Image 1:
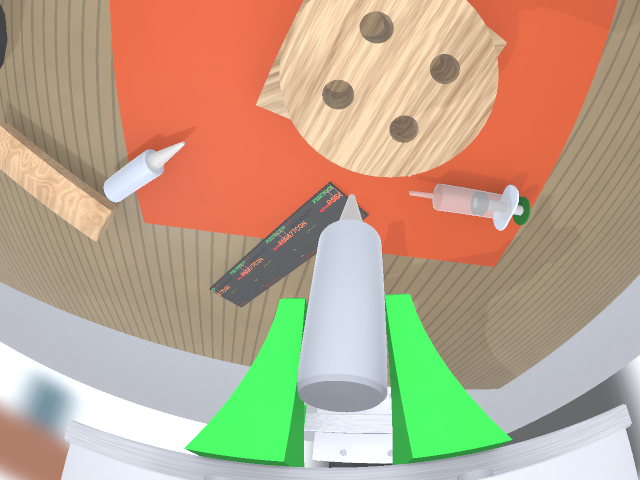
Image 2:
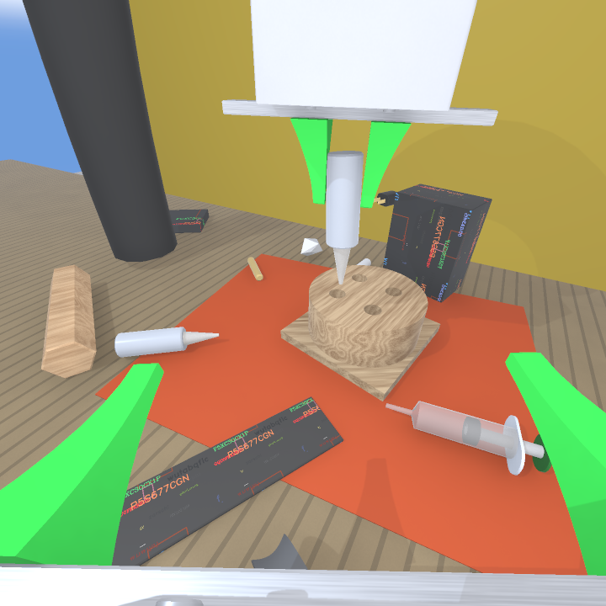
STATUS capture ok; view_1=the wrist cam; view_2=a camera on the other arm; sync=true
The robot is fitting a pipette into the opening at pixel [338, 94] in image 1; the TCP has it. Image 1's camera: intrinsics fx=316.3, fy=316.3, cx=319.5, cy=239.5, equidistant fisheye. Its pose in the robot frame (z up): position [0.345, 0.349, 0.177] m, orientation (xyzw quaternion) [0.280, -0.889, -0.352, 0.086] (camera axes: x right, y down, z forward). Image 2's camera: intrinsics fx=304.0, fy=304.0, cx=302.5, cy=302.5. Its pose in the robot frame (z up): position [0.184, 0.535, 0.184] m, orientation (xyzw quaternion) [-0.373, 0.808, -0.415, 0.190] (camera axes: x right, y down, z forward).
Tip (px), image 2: (340, 283)
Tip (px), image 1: (351, 196)
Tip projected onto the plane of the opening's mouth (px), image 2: (337, 318)

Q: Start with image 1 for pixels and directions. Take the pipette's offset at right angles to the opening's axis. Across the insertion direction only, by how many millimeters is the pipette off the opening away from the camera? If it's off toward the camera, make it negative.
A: +32.3 mm

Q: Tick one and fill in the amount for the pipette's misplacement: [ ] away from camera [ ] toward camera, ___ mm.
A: Away from camera, 32.3 mm

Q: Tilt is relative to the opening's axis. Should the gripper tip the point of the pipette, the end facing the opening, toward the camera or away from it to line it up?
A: Toward the camera

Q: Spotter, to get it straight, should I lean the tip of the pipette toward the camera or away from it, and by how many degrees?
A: Toward the camera, 3°

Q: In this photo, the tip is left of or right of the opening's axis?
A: Right

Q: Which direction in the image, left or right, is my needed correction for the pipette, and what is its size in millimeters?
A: Left, 3.2 mm

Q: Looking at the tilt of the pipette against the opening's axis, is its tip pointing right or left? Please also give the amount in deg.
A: 3° right

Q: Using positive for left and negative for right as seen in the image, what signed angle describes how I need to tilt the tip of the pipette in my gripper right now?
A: 3°
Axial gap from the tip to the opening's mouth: 29.8 mm
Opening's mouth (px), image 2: (337, 293)
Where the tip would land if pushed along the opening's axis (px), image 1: (349, 160)
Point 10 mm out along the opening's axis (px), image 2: (338, 283)
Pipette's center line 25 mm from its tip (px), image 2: (341, 248)
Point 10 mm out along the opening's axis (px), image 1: (338, 101)
